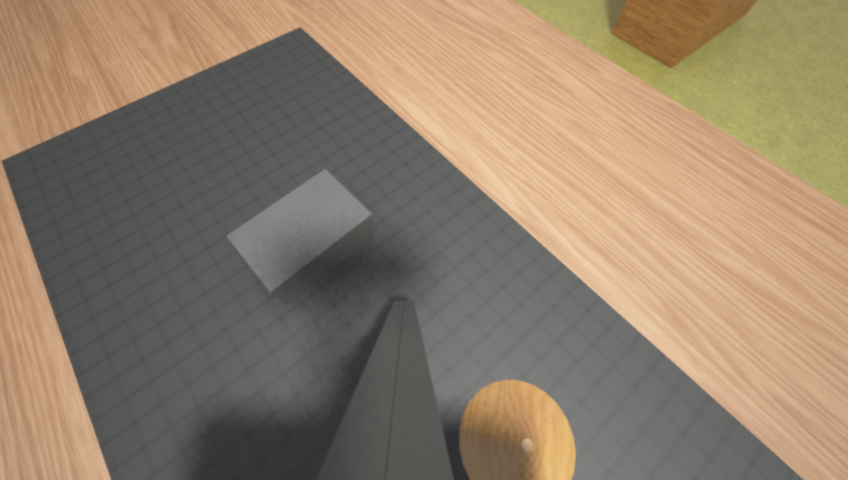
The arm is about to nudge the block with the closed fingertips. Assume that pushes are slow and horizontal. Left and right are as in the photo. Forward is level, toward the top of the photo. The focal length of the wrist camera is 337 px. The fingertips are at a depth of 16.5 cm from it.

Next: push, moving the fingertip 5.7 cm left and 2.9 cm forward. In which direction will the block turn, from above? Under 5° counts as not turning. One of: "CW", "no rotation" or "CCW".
CW
